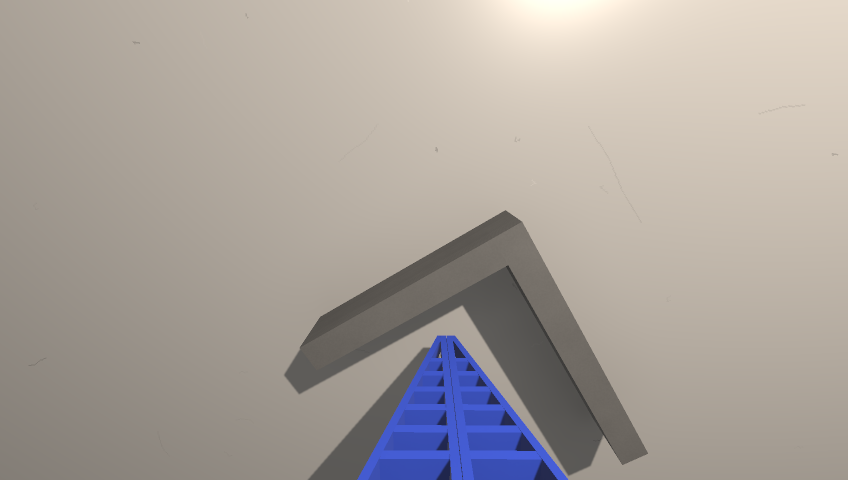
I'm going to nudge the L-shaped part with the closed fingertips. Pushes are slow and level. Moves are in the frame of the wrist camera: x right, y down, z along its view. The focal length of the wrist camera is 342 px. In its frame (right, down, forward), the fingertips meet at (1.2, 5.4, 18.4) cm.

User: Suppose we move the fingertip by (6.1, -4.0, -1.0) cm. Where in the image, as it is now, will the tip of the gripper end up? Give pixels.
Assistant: (567, 269)

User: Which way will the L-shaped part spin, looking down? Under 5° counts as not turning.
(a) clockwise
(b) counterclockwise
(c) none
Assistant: c
